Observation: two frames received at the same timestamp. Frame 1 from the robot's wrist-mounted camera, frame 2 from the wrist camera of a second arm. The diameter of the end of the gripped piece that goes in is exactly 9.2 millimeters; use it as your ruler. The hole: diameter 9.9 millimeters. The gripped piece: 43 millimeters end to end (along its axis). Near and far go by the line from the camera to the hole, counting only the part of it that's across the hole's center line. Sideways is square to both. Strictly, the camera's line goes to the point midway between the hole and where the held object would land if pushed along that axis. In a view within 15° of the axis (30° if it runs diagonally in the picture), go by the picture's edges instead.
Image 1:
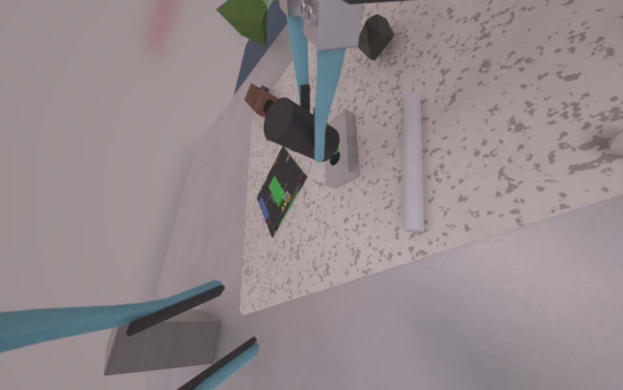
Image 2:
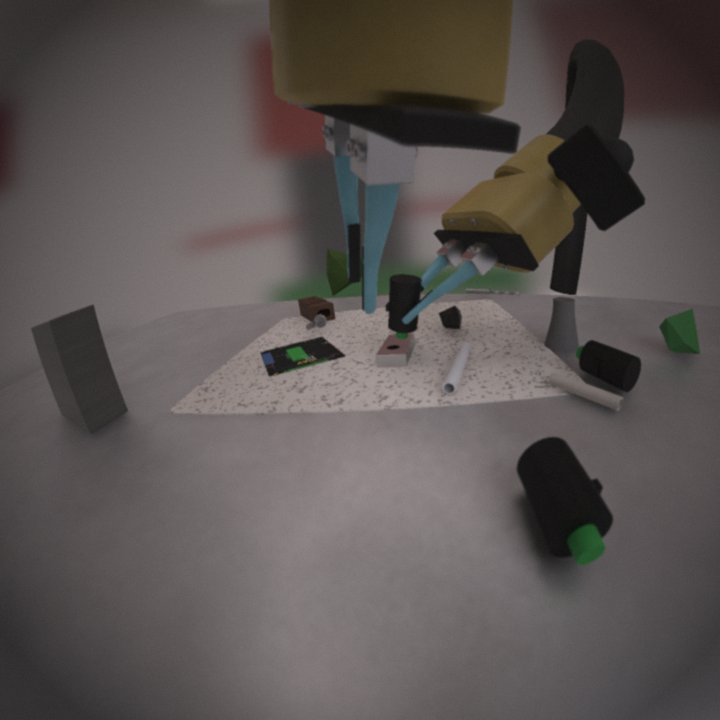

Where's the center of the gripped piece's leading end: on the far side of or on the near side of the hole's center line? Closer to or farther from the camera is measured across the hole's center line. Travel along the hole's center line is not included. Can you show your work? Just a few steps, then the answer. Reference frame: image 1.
Image 1: tip at (332, 148), hole at (334, 158)
Image 2: tip at (401, 336), hole at (393, 347)
Let g be the gap along the axis, d the offset away from image 1's camera, and s the offset downward in image 1
s ≈ -4.7 mm
In image 1 it looks 3.4 mm out along the axis: 0.82 g + 0.58 d + 0.01 s = 3.4
In image 2 it looks 7.0 mm across the axis (right is positive): -0.57 d - 0.82 s = 7.0
Solving: g = 8.1 mm, d = -5.5 mm
=> Near side
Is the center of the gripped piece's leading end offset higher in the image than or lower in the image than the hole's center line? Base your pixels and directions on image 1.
Higher
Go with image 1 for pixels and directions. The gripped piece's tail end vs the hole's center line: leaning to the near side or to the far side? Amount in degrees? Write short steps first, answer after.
Tip at (332, 148)
30 mm back along its center line: (297, 129)
If it were straight, that would be at (290, 128)
The difference has a component of 5.3 px to the near side
At about 0.8 px/mm, that's 5.3 / 0.8 = 6.6 mm
Its tail end leans asin(6.6 / 30) = 13° that way, so its tip points to the far side
=> Near side, 13°
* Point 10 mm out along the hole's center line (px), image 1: (322, 152)
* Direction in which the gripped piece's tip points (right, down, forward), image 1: [0.67, 0.19, 0.72]
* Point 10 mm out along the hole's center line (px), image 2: (391, 334)
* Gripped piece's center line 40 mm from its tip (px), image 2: (405, 283)
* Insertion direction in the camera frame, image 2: [0.13, 0.93, 0.35]
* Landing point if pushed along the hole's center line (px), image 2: (402, 347)
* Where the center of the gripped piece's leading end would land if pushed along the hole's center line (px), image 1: (342, 153)
